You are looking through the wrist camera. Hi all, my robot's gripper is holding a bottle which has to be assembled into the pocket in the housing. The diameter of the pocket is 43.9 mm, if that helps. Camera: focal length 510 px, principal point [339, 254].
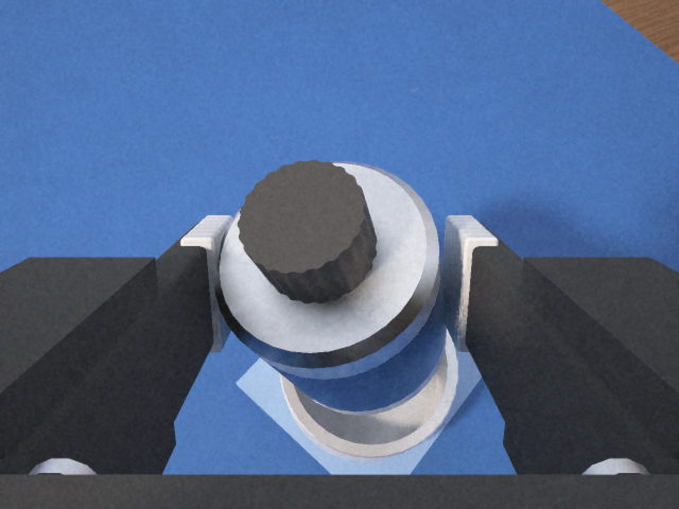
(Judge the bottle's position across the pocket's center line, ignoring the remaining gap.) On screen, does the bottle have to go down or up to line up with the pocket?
Down
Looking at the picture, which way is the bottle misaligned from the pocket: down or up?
Up
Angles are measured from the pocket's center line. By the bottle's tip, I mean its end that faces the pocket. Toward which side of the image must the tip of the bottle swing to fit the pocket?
Left
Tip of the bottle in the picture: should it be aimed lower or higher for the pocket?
higher
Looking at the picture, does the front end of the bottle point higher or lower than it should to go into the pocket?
lower
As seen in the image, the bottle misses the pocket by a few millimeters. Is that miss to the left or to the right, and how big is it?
To the left, 2.9 mm
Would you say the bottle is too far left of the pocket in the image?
Yes
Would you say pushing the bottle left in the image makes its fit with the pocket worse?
Yes
